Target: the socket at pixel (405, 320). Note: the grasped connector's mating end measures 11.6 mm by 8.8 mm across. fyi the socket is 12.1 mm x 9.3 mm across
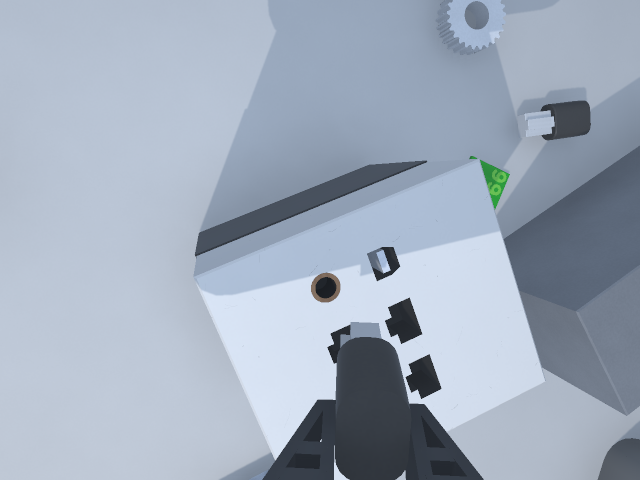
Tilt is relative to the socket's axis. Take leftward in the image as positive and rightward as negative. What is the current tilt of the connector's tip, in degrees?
-15.2°
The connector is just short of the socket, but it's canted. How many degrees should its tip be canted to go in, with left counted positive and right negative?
+15.2°
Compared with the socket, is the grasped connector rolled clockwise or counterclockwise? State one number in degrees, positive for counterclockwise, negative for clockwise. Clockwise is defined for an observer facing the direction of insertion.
-21.9
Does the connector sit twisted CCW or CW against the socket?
It sits twisted 21.9° CW.
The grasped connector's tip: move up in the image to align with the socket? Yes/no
no
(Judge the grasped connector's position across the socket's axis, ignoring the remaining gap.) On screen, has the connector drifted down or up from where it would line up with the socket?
Up
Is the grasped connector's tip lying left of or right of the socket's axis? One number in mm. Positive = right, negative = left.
-19.5
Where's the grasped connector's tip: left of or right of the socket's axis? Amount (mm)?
19.5 mm left
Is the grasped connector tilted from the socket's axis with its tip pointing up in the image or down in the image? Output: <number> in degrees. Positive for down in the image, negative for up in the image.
-5.8
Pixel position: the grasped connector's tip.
(363, 344)
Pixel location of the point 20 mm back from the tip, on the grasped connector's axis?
(367, 389)
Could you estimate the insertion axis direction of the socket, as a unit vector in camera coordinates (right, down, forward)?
[-0.22, -0.13, 0.97]
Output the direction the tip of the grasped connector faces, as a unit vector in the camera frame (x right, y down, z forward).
[0.04, -0.23, 0.97]
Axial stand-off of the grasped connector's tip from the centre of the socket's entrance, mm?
21.1 mm
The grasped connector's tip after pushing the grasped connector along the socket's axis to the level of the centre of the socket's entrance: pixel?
(340, 319)
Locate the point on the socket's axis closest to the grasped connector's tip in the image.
(438, 345)
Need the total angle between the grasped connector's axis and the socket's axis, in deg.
16.3
